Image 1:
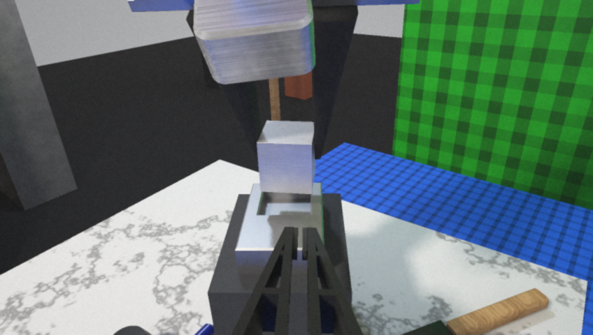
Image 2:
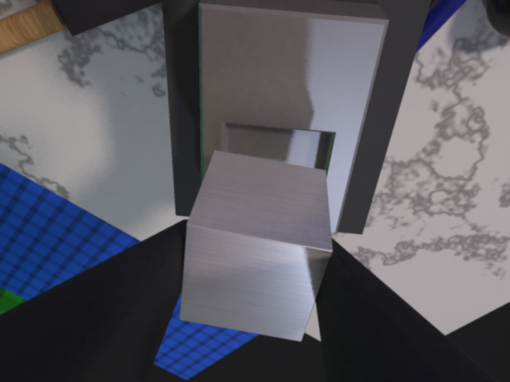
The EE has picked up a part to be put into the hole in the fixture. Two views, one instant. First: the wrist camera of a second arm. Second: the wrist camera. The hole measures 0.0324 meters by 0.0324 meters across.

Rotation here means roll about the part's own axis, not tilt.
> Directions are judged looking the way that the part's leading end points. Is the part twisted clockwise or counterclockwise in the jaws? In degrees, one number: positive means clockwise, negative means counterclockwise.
4
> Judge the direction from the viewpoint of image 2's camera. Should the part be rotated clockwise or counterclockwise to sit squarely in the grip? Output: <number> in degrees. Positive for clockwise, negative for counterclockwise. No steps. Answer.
-4
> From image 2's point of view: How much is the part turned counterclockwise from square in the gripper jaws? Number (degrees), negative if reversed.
-4
